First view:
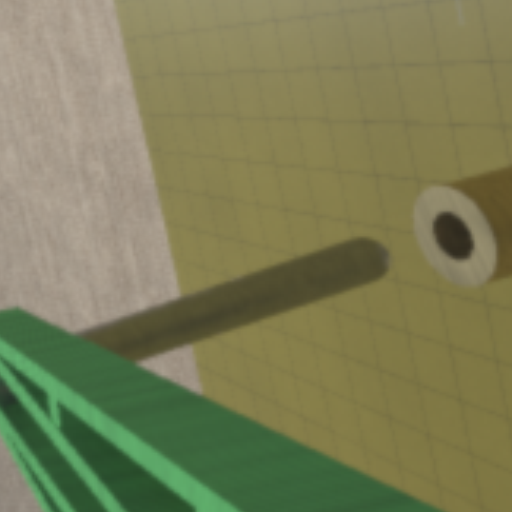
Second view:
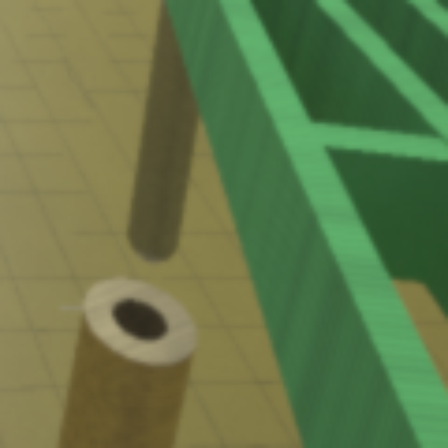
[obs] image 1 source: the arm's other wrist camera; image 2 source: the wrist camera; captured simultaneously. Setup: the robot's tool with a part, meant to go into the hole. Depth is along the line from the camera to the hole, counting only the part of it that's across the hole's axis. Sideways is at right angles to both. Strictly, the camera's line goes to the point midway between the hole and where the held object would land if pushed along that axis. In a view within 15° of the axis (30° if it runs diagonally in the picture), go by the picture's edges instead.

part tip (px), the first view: [384, 253]
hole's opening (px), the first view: [452, 236]
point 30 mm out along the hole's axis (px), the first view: [194, 306]
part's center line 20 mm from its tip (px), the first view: [217, 309]
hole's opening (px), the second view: [139, 319]
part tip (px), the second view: [149, 255]
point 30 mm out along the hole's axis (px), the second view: [189, 69]
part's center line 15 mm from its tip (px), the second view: [168, 133]
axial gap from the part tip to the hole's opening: 7.5 mm
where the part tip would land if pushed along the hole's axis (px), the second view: [138, 315]
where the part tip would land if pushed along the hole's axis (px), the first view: [448, 235]

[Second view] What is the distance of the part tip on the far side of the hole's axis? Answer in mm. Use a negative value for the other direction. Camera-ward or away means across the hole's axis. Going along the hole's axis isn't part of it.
0.5

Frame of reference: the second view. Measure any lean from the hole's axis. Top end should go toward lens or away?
away

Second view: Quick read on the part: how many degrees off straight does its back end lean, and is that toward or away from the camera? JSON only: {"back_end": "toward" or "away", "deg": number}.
{"back_end": "toward", "deg": 3}

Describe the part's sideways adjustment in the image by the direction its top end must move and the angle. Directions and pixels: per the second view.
Right, 2°
